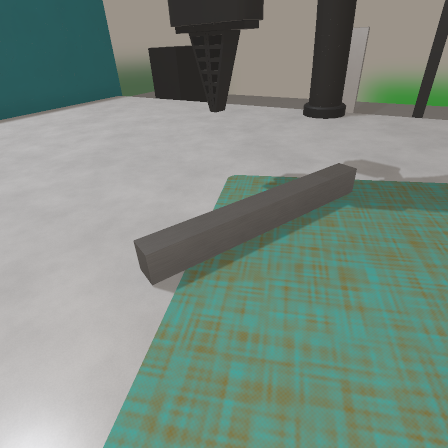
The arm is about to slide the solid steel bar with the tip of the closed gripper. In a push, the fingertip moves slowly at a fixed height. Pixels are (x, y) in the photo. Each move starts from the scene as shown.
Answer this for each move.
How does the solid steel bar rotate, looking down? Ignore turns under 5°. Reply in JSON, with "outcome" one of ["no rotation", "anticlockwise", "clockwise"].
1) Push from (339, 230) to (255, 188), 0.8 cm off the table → {"outcome": "anticlockwise"}
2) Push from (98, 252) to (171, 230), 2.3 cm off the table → {"outcome": "no rotation"}
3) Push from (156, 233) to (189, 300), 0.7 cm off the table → {"outcome": "anticlockwise"}
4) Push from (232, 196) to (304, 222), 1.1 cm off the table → {"outcome": "clockwise"}
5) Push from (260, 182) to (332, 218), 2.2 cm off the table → {"outcome": "clockwise"}
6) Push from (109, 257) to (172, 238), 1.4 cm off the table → {"outcome": "no rotation"}
